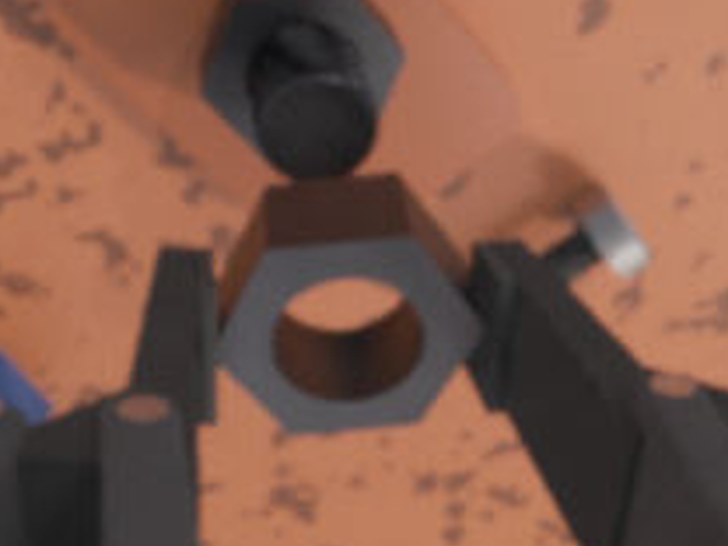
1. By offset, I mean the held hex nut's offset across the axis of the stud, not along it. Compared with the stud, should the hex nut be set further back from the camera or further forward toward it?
Further forward
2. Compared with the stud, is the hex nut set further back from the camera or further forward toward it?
Further back
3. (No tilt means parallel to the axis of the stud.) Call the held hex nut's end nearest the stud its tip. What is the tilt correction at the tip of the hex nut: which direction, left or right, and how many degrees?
Left, 4°
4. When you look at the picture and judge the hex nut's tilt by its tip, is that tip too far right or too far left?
The tip is too far right.
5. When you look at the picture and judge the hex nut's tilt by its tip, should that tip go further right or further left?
The tip should go further left.
